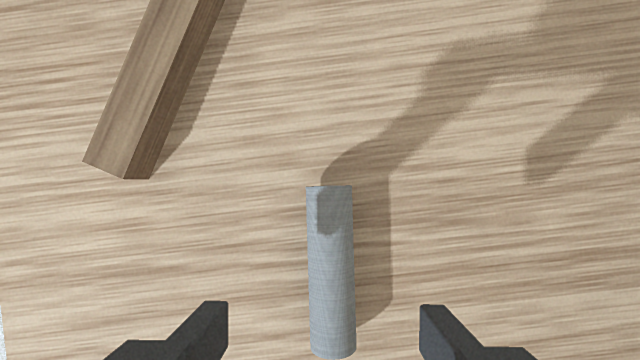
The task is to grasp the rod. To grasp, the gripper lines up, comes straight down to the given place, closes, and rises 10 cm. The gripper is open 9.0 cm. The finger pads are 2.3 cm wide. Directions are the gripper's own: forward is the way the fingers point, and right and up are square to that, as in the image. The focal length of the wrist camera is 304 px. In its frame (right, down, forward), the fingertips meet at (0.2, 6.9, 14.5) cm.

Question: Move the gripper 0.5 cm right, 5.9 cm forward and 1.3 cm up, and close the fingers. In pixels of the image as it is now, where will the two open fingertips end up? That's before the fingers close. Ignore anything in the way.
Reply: (263, 263) and (398, 265)

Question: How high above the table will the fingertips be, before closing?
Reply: 1.2 cm

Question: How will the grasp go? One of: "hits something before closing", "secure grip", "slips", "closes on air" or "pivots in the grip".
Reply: secure grip

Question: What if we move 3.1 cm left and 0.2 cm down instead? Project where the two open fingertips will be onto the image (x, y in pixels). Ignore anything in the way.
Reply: (164, 327) and (352, 330)

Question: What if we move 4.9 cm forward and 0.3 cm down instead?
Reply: (253, 293) and (394, 295)

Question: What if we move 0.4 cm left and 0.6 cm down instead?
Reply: (221, 336) and (410, 339)

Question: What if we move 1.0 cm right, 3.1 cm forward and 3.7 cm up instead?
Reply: (264, 234) and (419, 236)

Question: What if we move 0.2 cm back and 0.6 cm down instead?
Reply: (227, 337) and (419, 341)

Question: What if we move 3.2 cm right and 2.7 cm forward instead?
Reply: (301, 302) and (460, 304)

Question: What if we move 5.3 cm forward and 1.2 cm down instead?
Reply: (254, 303) and (393, 306)
